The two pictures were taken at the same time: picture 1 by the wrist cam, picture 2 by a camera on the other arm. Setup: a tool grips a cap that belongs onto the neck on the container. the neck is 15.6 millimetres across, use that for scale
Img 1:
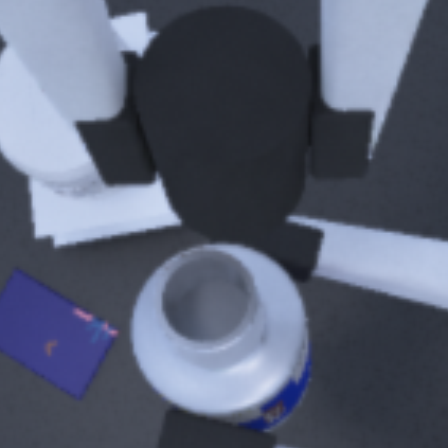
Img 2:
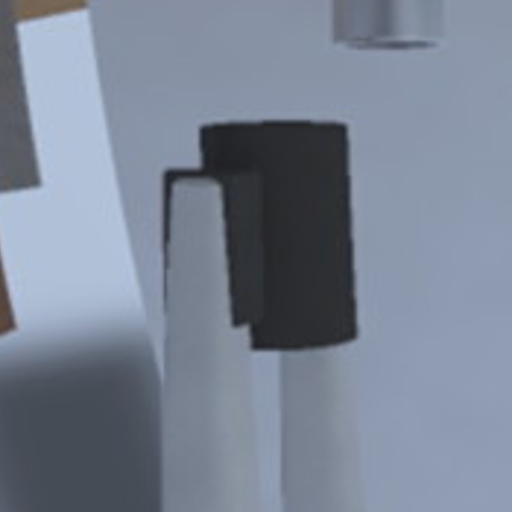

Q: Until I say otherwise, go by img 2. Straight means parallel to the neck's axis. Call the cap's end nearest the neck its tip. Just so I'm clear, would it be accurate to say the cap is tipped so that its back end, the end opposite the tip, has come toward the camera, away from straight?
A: Yes
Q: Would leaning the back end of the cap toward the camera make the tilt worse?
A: Yes
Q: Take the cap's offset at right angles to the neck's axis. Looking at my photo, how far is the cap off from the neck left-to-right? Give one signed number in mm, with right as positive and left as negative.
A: -15.7 mm
